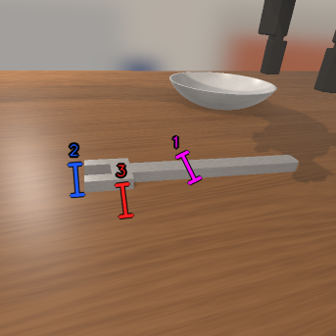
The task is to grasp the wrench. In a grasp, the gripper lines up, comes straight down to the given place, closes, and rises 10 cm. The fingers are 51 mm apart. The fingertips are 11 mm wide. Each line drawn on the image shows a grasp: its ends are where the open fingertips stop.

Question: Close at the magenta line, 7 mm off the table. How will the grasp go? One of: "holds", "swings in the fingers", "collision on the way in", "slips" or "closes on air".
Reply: holds
